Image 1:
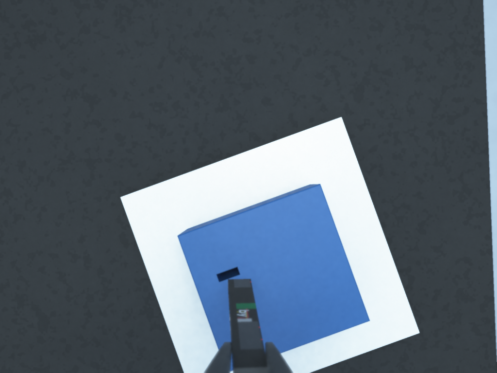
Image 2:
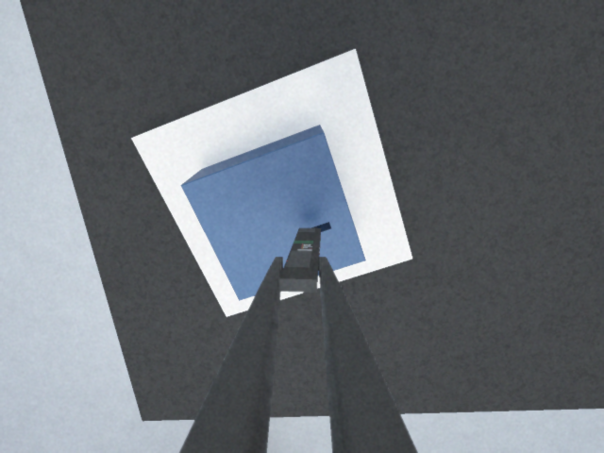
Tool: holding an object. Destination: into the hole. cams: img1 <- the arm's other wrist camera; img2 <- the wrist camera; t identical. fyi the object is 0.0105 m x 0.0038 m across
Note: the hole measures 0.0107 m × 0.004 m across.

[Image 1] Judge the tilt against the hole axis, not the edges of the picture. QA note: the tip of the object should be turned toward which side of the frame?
Right
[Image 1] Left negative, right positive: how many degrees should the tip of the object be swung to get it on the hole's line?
3.9°
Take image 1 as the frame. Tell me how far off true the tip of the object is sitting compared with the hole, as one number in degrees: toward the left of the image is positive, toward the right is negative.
3.9°
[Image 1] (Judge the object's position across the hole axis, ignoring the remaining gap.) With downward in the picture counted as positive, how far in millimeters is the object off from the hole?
+2.0 mm
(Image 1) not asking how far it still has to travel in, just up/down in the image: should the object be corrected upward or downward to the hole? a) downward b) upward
b
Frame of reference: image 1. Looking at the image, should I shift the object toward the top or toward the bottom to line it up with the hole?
Shift it toward the top of the image.
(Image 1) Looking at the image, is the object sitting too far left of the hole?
No
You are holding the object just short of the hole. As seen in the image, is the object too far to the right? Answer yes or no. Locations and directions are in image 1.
Yes
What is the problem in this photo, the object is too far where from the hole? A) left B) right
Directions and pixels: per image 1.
B
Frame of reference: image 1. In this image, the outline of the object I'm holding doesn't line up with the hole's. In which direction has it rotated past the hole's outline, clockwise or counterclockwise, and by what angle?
Clockwise, 19.9°.
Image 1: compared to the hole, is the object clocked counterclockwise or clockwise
clockwise
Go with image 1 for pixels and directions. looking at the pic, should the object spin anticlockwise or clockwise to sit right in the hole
anticlockwise
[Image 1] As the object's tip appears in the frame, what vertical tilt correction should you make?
Tip tilted down
